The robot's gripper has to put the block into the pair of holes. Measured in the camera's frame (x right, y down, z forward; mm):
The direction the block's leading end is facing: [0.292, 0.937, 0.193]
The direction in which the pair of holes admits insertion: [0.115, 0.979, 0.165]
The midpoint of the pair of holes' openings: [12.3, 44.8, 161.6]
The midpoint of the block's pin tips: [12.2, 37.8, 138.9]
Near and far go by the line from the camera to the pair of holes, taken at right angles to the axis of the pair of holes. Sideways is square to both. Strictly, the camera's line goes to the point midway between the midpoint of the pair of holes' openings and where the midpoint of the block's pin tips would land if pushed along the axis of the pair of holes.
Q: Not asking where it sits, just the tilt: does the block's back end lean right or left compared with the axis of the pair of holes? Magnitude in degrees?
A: 10° left
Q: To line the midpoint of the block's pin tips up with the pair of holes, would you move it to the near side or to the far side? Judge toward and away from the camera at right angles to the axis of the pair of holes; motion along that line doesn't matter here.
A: far side
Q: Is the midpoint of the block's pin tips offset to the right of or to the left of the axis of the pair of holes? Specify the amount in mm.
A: 1.8 mm right
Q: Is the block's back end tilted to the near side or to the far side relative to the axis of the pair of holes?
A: near side
